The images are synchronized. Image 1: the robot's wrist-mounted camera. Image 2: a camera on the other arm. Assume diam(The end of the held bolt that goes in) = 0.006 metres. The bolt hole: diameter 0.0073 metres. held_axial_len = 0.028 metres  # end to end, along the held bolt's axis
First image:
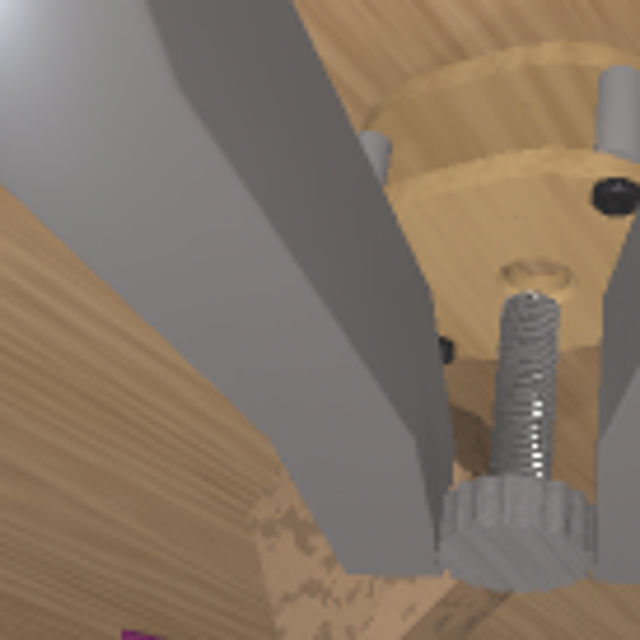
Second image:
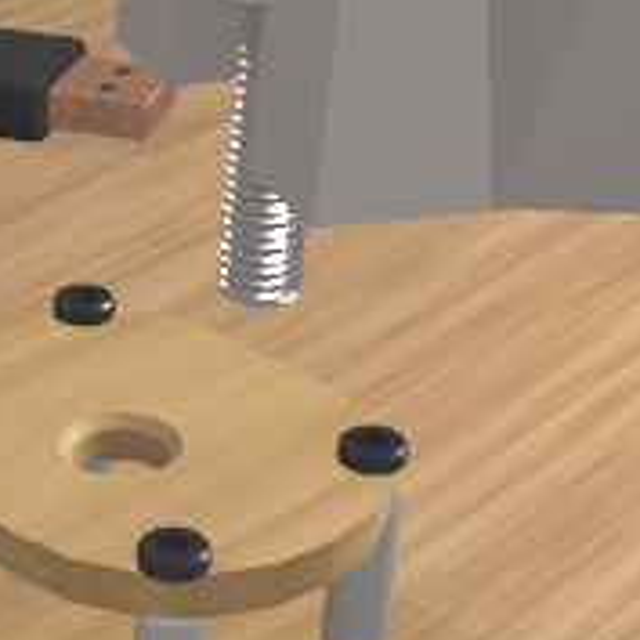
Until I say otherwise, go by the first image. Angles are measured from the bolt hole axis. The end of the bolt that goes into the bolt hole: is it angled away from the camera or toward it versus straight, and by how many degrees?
Away from the camera, 2°
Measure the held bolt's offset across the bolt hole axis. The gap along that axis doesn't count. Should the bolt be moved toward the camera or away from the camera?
away from the camera
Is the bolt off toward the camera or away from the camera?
toward the camera
